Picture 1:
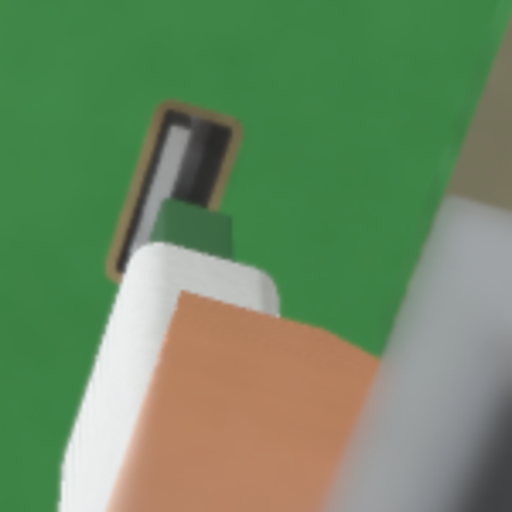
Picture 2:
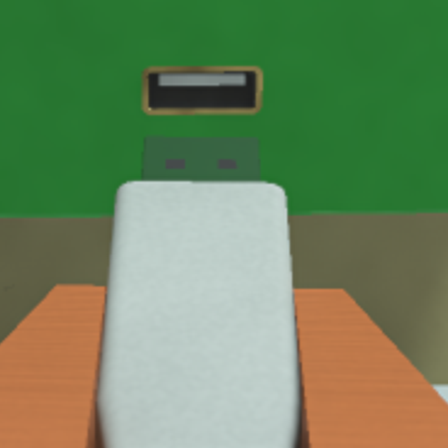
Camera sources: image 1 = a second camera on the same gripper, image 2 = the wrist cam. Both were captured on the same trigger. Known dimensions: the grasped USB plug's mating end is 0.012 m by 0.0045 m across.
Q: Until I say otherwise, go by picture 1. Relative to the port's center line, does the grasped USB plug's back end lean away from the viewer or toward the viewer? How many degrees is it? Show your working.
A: Leading end at [169, 289]
10 mm back along its center line: [168, 361]
If it were straight, that would be at [170, 355]
The difference has a component of 6.6 px away from the viewer
At about 15.6 px/mm, that's 6.6 / 15.6 = 0.4 mm
Its back end leans asin(0.4 / 10) = 2° that way, so its leading end points toward the viewer
Answer: 2° away
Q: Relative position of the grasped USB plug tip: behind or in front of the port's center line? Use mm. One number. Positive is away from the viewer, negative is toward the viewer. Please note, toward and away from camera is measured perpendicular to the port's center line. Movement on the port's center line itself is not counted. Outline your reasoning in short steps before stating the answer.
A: Picture 1: leading end at [169, 289], port at [173, 200]
Picture 2: leading end at [201, 154], port at [202, 90]
Let g be the gap along the axis, d the offset away from picture 1's camera, and s the offset to the right in picture 1
s ≈ -0.4 mm
In picture 1 it looks 5.5 mm out along the axis: 0.35 g + 0.94 d = 5.5
In picture 2 it looks 6.7 mm out along the axis: 0.48 g + 0.21 d + 0.85 s = 6.7
Solving: g = 14.5 mm, d = 0.5 mm
Answer: 0.5
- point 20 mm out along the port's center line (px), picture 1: [176, 316]
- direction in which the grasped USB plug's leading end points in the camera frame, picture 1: [0.00, -0.46, 0.89]
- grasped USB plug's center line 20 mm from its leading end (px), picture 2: [200, 264]
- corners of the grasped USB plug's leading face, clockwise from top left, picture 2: [144, 135], [258, 136], [257, 173], [144, 172]
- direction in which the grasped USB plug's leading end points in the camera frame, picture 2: [0.02, -0.45, 0.89]
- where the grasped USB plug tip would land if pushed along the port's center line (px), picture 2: [196, 88]
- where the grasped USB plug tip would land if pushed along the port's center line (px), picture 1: [167, 208]
